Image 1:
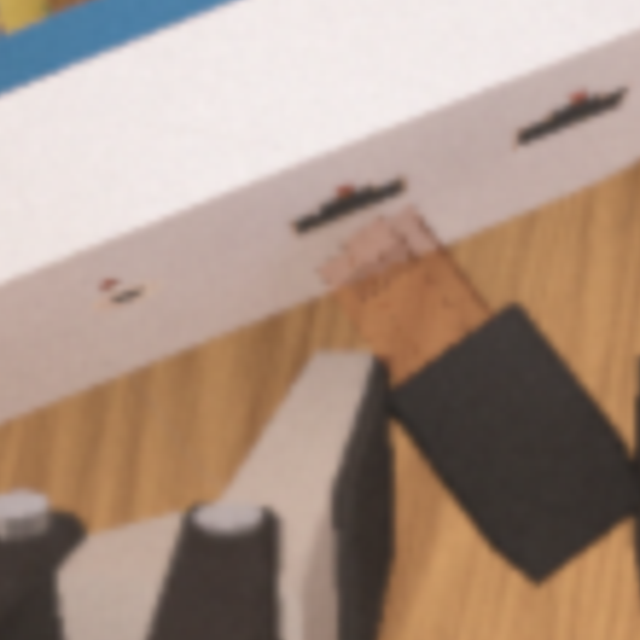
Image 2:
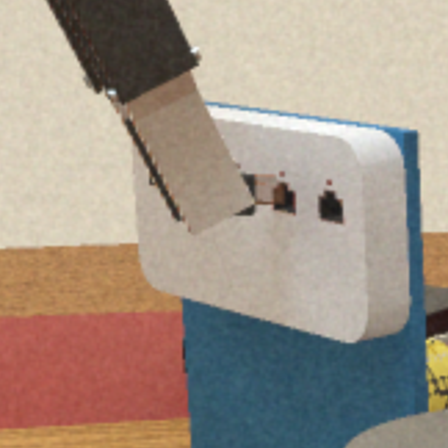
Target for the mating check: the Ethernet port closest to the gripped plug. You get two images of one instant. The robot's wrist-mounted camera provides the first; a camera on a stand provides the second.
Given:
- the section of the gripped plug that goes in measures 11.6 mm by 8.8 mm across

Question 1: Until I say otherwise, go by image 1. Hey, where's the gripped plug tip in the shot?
[367, 244]
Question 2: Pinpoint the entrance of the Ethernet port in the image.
[349, 206]
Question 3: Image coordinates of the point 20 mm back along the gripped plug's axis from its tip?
[482, 399]
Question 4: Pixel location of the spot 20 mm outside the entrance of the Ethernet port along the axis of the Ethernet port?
[421, 382]
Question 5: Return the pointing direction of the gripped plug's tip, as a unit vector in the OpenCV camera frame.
[-0.59, -0.74, 0.30]
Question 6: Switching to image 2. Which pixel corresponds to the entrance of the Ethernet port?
[284, 200]
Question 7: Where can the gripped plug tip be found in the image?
[270, 191]
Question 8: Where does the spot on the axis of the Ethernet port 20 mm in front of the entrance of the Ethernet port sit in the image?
[231, 209]
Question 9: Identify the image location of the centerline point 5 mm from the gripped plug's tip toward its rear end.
[259, 192]
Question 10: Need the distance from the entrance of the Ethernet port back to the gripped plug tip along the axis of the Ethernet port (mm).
5
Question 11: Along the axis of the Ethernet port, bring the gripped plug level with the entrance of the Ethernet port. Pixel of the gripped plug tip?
[283, 189]
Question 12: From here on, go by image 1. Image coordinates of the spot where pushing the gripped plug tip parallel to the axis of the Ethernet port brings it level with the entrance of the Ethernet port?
[348, 198]
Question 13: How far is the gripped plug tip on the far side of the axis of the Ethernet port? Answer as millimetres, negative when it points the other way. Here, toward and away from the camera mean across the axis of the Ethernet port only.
-4
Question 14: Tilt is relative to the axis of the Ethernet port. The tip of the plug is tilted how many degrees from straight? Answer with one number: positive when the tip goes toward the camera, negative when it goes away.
-7°
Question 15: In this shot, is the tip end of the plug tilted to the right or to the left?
It's tilted to the left.
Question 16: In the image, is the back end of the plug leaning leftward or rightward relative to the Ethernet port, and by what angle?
Rightward, 13°
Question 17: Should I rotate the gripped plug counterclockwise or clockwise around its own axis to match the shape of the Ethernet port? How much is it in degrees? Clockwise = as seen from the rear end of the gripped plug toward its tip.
1° clockwise
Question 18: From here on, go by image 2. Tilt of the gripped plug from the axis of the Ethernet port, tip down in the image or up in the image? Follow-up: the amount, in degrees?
4° down
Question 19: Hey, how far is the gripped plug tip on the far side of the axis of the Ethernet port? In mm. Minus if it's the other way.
-1
